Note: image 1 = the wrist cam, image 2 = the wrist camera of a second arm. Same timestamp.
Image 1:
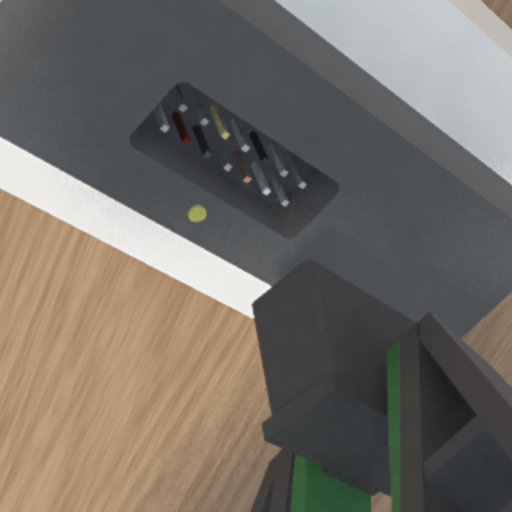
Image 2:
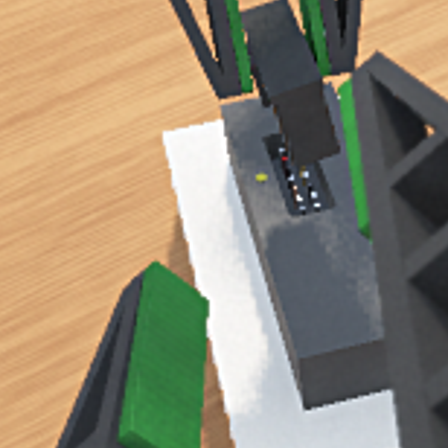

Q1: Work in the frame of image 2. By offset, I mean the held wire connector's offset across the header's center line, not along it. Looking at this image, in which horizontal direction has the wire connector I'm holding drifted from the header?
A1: To the right.

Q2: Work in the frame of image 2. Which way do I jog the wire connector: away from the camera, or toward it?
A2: away

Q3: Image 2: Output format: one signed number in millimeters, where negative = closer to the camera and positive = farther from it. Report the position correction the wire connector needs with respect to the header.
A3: 9.8

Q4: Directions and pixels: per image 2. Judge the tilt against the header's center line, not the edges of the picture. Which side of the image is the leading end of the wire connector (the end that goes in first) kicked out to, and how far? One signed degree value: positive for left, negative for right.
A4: -9°

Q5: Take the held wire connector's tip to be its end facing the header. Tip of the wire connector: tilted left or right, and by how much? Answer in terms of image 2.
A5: Right by 9°
